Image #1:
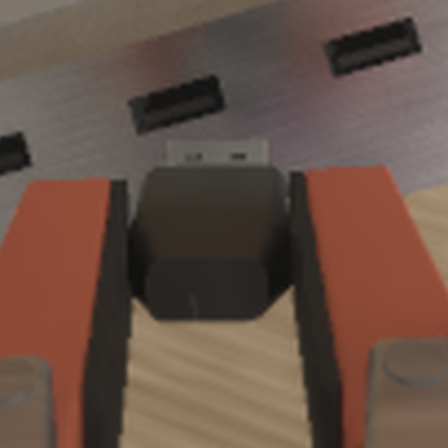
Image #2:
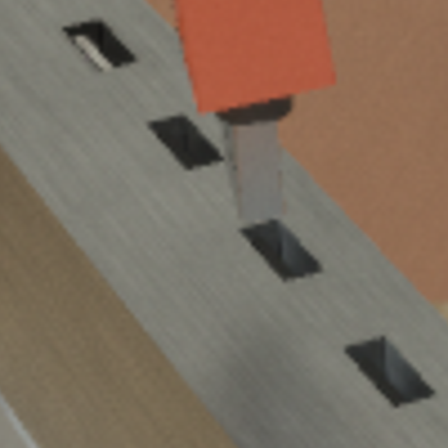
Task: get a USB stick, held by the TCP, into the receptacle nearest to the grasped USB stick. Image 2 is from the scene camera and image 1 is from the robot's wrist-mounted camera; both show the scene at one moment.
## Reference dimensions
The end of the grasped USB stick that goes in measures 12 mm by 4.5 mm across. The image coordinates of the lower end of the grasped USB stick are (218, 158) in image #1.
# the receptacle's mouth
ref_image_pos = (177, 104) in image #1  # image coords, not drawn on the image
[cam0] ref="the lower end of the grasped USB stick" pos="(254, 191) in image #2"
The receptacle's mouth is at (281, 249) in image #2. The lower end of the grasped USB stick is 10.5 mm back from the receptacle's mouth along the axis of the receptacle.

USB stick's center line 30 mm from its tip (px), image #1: (207, 280)
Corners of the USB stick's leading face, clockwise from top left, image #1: (167, 140), (266, 138), (268, 177), (169, 179)
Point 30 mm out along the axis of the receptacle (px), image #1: (151, 203)
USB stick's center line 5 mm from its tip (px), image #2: (250, 148)
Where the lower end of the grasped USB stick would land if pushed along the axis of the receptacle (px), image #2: (261, 281)
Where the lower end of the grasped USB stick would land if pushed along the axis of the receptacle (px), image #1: (222, 127)
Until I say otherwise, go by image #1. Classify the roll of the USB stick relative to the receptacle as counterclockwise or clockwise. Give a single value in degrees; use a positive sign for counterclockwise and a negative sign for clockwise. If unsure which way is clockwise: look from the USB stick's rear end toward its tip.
-15
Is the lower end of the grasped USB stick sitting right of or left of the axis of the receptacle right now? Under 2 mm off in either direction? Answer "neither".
Right
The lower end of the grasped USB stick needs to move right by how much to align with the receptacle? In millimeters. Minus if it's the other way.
-6.3
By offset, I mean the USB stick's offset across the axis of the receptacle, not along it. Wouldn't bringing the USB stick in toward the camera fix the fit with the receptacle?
Yes
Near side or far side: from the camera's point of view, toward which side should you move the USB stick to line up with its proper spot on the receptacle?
Near side
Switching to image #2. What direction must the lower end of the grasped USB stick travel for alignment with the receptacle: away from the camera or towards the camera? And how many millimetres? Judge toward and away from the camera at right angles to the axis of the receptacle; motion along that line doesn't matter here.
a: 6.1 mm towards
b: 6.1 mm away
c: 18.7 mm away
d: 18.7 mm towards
b
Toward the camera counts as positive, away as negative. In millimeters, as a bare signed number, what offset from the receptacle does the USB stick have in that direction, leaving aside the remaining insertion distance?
6.1
